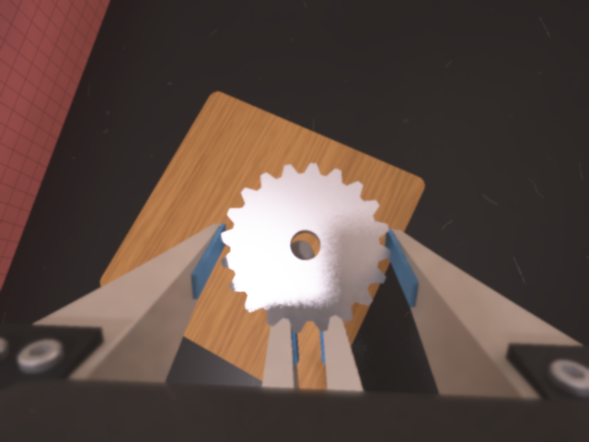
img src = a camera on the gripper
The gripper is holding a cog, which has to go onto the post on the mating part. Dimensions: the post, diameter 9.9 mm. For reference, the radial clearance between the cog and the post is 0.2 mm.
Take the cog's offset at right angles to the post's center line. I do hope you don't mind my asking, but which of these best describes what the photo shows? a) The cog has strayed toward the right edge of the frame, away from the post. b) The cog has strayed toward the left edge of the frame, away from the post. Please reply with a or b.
a
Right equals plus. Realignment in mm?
-2.5 mm
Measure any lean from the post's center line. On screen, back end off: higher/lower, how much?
Lower, 4°
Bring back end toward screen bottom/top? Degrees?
Toward screen top, 4°
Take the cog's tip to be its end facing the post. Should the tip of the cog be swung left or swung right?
It should be swung right.
